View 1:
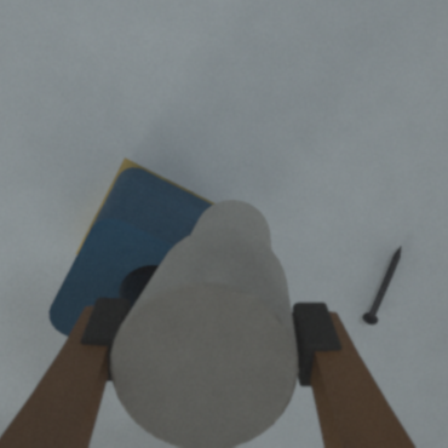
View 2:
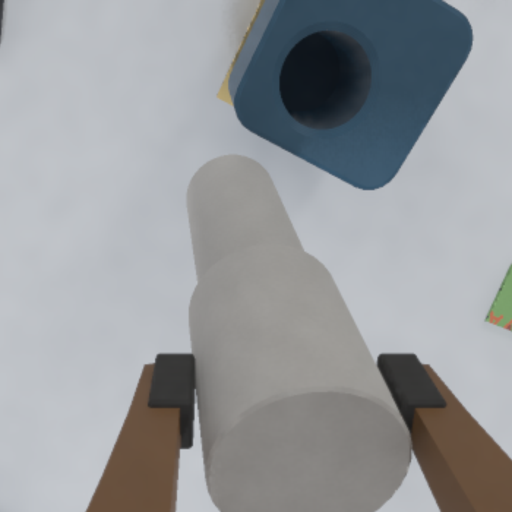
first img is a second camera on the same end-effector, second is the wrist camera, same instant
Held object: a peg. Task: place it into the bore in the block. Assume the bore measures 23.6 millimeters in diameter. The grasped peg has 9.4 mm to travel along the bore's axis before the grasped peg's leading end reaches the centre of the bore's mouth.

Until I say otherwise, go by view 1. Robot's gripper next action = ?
Tilt the peg's tail end 5° to the right and 9° away from the viewer, pivoting on its tip. Move the peg 2.34 cm to the left and 2.75 cm away from the viewer. Then slide it straight in.
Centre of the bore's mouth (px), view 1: [153, 299]
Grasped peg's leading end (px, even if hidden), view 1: [232, 236]
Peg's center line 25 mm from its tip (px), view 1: [228, 256]
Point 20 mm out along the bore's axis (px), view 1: [147, 329]
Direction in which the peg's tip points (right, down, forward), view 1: [0.24, -0.02, 0.97]
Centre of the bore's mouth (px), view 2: [326, 82]
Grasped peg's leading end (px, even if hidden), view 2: [229, 195]
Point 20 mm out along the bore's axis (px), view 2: [340, 87]
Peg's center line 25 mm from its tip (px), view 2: [241, 236]
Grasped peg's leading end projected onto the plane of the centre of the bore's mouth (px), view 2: [228, 188]
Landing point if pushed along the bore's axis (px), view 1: [231, 225]
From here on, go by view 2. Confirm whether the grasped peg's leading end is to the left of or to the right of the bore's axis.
Left
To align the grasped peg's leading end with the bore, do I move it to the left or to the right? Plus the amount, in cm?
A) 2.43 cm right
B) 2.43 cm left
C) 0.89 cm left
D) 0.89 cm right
A
